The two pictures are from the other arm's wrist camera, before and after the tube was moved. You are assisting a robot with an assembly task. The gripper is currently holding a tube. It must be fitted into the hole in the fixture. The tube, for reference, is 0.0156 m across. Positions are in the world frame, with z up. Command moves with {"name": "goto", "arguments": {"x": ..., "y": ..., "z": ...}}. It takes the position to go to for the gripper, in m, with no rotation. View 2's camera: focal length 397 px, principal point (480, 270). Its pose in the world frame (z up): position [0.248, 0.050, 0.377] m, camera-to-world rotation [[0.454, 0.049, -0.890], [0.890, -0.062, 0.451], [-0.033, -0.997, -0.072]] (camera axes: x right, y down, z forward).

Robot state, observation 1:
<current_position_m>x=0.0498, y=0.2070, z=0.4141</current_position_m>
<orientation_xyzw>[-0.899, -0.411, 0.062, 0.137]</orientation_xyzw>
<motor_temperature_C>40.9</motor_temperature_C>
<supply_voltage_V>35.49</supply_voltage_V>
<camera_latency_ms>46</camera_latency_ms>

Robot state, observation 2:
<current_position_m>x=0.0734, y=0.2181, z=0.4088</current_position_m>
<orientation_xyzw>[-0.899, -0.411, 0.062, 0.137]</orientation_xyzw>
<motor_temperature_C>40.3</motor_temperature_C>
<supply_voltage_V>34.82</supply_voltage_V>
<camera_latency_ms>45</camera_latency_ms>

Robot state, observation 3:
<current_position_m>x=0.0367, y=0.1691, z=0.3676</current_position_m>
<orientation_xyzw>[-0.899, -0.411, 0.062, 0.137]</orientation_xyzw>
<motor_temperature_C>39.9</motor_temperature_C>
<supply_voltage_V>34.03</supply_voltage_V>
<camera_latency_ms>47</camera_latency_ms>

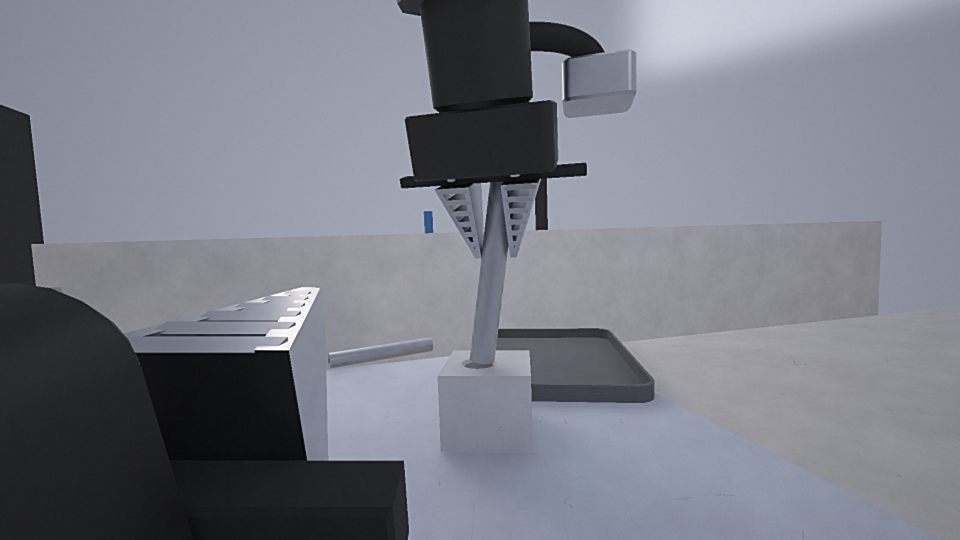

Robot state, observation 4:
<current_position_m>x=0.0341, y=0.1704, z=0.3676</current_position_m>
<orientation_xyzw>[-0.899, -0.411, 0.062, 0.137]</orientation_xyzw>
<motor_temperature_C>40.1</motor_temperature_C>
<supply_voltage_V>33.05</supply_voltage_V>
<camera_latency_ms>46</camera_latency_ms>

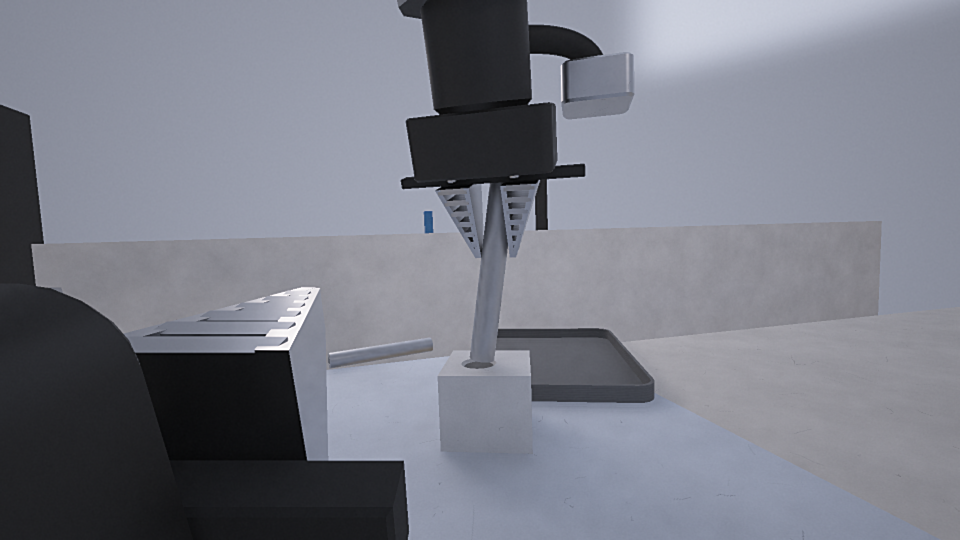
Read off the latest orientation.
[-0.899, -0.411, 0.062, 0.137]
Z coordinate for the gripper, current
0.3676
